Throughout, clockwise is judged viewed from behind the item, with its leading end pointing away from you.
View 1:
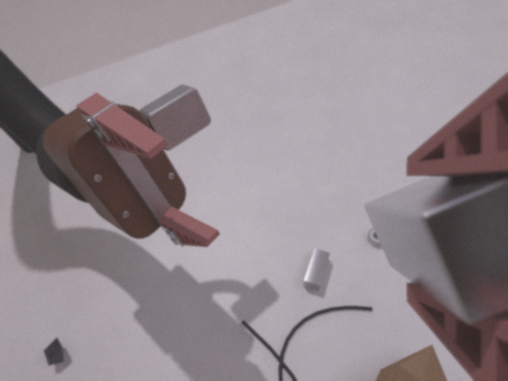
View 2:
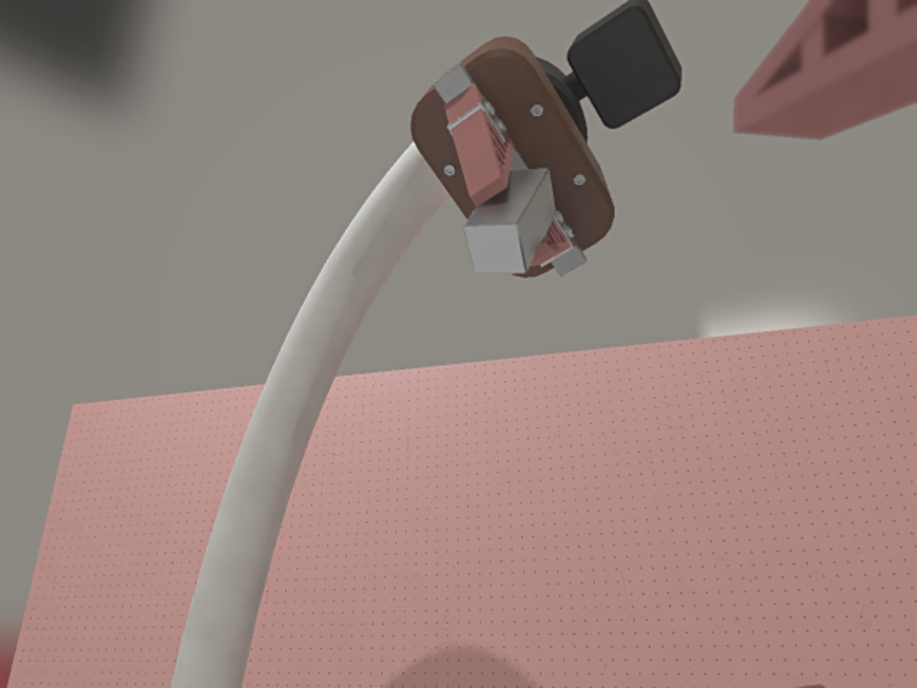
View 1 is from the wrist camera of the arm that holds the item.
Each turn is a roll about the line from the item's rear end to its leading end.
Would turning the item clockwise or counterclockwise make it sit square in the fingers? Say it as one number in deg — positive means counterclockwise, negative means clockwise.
-23.4
